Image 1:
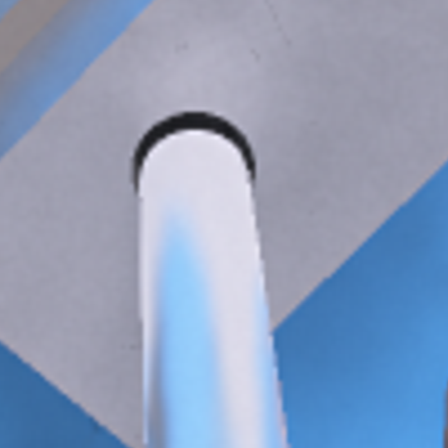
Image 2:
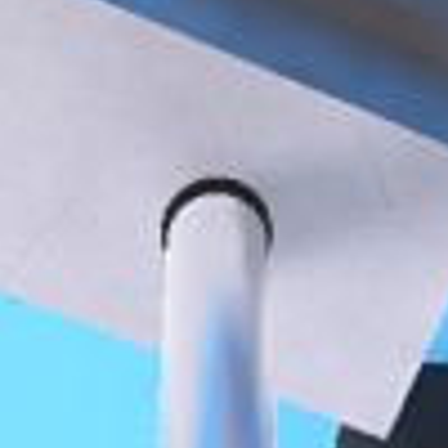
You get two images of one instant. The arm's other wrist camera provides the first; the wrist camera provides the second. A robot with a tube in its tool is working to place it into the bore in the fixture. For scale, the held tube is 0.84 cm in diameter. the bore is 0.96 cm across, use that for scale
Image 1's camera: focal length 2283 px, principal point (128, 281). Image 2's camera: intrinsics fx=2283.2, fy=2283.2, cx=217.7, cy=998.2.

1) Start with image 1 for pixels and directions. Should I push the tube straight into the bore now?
Yes. It's lined up and straight, so push it straight in.

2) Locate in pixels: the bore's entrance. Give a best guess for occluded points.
(193, 170)

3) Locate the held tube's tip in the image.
(194, 181)

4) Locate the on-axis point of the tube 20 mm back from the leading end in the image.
(202, 282)

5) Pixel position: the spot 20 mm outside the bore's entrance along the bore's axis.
(201, 267)

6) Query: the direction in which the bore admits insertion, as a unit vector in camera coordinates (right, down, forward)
[0.00, -0.38, 0.92]

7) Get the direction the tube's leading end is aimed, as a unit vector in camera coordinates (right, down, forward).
[0.00, -0.38, 0.92]

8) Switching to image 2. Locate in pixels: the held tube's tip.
(216, 244)

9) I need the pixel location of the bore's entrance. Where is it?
(216, 233)

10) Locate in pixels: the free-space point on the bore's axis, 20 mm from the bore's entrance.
(216, 320)

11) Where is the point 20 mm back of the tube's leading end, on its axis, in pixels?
(217, 332)

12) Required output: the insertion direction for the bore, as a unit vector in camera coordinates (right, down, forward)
[0.00, -0.60, 0.80]

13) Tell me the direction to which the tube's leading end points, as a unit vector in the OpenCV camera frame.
[0.00, -0.60, 0.80]

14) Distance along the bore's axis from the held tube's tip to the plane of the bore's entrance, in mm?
3 mm

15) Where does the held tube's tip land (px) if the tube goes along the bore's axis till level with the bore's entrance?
(216, 234)

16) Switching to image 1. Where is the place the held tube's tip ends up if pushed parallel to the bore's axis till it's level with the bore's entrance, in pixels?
(193, 170)
